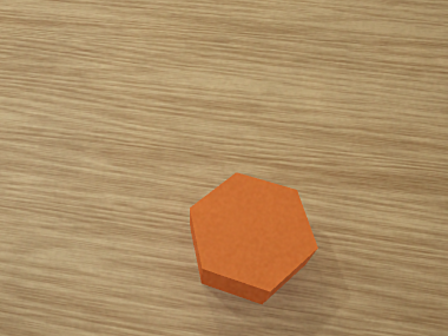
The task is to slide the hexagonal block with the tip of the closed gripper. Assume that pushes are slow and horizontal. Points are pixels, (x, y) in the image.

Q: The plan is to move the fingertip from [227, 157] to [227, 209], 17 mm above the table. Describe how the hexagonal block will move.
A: It slides, and turns counterclockwise by about 10° (seen from above).
